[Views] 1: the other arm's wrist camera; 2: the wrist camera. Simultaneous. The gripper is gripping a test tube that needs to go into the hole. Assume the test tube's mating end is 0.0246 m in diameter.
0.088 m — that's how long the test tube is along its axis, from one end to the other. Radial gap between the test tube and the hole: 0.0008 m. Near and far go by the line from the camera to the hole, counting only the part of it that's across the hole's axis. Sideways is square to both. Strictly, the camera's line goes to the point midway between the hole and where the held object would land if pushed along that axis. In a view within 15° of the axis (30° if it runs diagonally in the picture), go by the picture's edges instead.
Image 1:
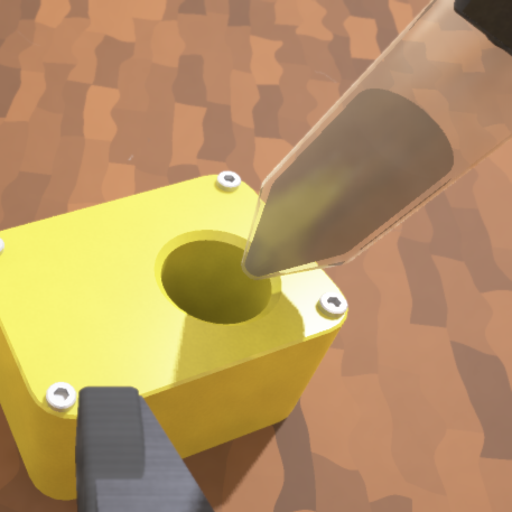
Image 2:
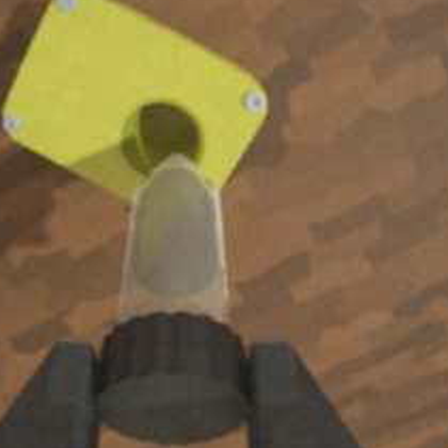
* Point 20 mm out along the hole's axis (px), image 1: (236, 214)
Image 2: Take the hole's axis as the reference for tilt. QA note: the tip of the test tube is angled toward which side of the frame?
Left
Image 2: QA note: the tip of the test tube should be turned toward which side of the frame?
Right
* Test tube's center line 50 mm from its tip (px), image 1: (409, 126)
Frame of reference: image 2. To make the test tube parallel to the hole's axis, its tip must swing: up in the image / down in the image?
Down
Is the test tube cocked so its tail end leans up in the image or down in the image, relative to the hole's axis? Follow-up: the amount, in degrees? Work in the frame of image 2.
Down, 19°
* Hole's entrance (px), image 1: (217, 274)
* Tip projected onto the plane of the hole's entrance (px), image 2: (177, 160)
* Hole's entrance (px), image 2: (158, 142)
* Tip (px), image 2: (177, 161)
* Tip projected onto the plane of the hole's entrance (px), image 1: (251, 271)
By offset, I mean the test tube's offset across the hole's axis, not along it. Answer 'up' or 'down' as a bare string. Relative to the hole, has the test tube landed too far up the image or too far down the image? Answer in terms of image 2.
down
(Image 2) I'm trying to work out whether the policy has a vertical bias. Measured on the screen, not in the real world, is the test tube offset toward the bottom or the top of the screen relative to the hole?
Bottom
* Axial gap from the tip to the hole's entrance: 1.2 mm
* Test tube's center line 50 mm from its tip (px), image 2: (174, 274)
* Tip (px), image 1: (252, 268)
